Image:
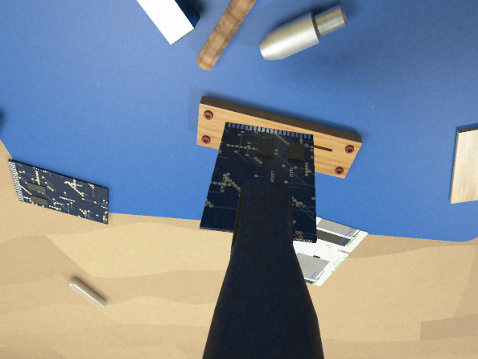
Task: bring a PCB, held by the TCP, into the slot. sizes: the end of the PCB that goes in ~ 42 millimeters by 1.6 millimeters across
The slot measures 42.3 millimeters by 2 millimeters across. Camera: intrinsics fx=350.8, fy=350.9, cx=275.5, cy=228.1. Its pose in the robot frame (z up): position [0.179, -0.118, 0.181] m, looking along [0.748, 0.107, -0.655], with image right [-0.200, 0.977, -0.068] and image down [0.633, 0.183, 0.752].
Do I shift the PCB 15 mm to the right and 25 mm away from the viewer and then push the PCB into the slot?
No. Turn the PCB 5° clockwise, as seen from its rear end. Then make that move, and push it straight in.
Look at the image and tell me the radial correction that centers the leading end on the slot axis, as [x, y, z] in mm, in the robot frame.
[22.9, 18.9, 0.0]
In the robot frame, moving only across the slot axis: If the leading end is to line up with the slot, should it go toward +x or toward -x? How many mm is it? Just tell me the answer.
23 mm +x
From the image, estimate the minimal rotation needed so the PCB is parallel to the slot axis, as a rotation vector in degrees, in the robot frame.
[1, 0, 0]
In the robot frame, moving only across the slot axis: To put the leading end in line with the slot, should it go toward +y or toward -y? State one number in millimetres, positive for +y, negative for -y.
19
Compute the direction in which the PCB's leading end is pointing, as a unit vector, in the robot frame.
[-0.01, -0.02, -1.00]
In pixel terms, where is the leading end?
(269, 129)
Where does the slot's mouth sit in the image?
(297, 142)
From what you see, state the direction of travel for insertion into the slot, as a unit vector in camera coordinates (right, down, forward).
[0.07, -0.75, 0.66]
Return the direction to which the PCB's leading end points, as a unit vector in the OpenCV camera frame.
[0.05, -0.76, 0.65]
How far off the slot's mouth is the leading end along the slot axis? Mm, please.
28 mm
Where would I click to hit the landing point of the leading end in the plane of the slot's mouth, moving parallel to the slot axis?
(274, 99)
